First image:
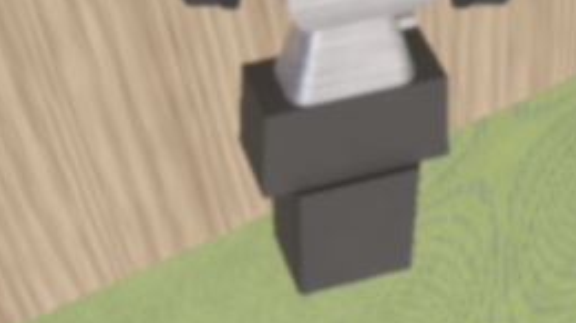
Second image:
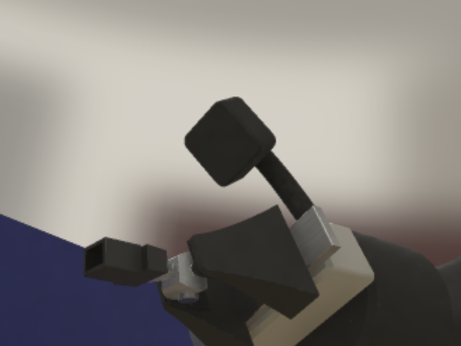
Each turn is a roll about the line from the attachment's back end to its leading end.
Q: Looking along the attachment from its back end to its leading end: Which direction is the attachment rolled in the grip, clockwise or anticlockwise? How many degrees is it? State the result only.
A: 18 degrees anticlockwise
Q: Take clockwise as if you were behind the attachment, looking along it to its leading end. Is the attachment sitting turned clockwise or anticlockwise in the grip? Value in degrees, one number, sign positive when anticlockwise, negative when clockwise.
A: 18
